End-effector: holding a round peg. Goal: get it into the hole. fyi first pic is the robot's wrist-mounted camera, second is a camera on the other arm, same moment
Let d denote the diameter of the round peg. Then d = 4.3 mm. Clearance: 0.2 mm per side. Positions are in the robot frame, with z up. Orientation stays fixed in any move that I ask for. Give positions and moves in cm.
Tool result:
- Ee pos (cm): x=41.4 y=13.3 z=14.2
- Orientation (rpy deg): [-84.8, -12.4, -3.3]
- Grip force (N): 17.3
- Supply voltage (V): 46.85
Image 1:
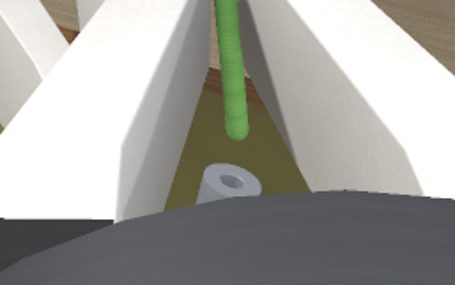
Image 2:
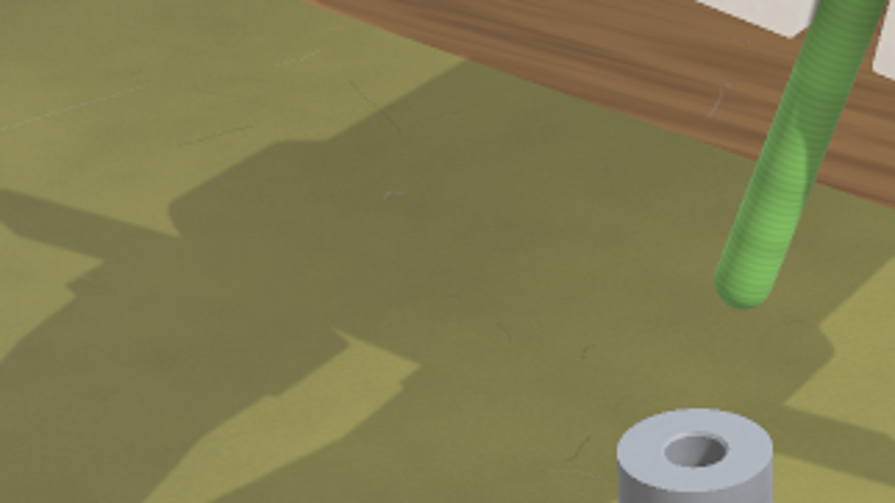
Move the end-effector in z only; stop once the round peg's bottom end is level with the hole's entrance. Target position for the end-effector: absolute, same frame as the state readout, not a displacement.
x=41.4 y=13.3 z=13.1
